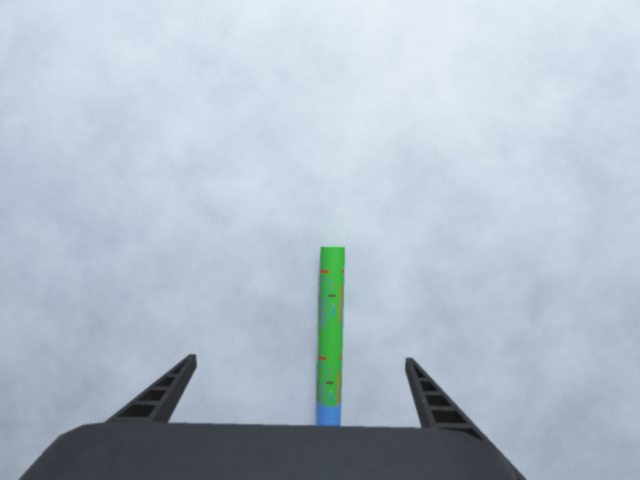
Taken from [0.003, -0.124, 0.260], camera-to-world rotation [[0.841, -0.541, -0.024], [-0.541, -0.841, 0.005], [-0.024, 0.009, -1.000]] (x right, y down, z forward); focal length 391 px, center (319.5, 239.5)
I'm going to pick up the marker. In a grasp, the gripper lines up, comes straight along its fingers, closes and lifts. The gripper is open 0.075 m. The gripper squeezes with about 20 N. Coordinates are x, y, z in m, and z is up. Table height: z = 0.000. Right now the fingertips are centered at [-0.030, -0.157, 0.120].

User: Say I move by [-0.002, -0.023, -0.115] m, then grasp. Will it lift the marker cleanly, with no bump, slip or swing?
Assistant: Yes

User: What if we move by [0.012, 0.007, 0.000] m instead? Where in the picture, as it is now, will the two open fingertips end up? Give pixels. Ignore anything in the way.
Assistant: [213, 327] and [422, 330]

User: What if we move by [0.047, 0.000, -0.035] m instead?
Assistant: [310, 279] and [479, 281]

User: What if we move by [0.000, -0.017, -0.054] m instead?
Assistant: [251, 354] and [402, 356]

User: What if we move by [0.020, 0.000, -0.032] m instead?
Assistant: [258, 313] and [429, 315]
